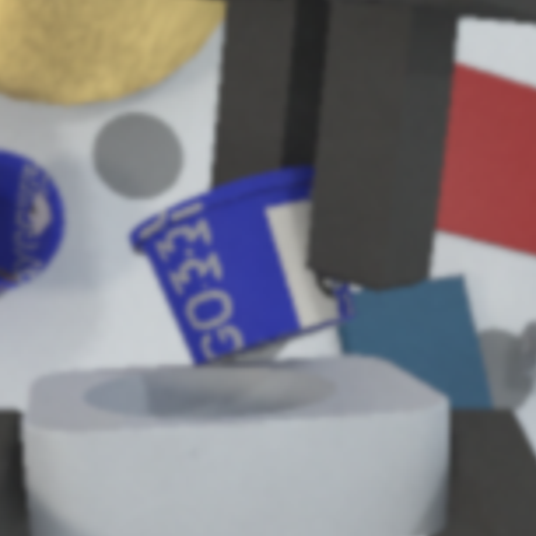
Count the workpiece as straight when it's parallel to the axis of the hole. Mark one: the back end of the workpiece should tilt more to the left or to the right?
right

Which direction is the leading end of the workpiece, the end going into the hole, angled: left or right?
right

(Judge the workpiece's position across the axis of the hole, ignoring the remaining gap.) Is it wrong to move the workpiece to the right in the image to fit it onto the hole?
Yes

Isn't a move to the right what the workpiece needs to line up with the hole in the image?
No

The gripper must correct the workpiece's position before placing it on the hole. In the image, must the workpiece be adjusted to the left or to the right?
To the left

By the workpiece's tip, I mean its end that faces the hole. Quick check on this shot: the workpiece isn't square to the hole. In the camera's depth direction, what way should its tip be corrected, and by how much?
Away from the camera, 13°

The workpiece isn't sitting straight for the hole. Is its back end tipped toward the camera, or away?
Away

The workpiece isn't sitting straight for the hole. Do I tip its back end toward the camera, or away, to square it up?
Toward

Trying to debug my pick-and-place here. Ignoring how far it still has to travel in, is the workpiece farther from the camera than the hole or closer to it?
Farther

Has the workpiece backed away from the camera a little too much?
Yes

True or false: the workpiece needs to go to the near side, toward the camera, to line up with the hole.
True
